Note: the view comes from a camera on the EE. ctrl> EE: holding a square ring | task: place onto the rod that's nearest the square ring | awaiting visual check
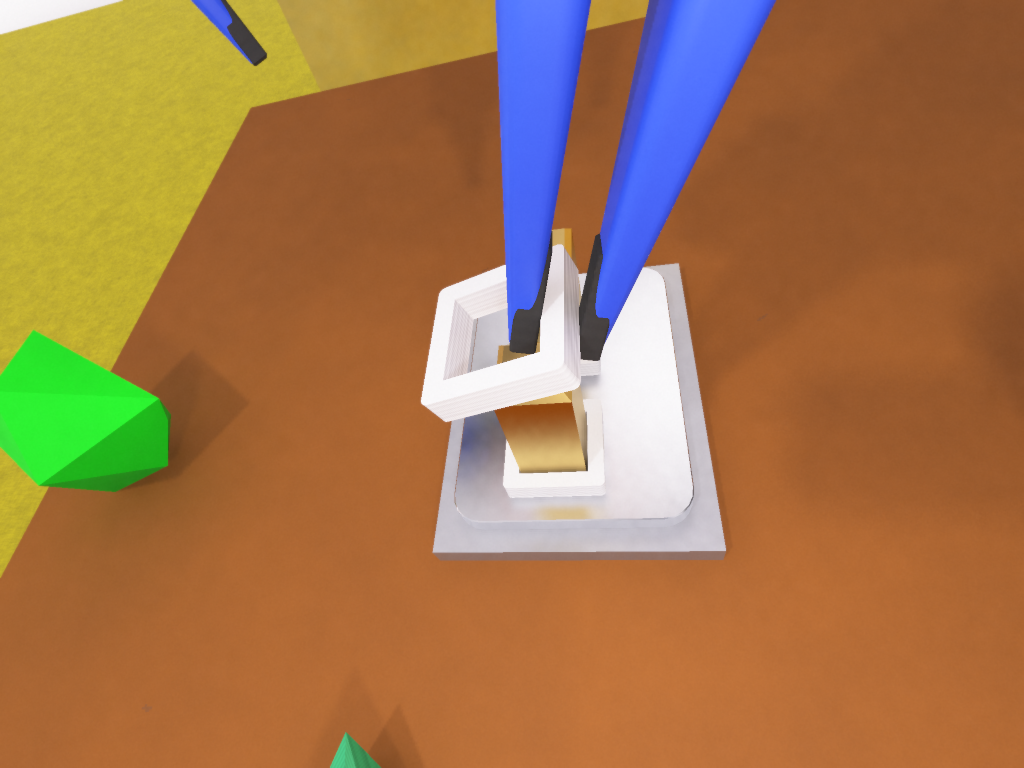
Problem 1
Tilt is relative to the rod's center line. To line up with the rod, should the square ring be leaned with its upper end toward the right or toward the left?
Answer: Its upper end should be leaned toward the right.
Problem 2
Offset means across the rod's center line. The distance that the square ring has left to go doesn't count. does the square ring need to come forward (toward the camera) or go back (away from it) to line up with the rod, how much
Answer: back, 12.7 mm
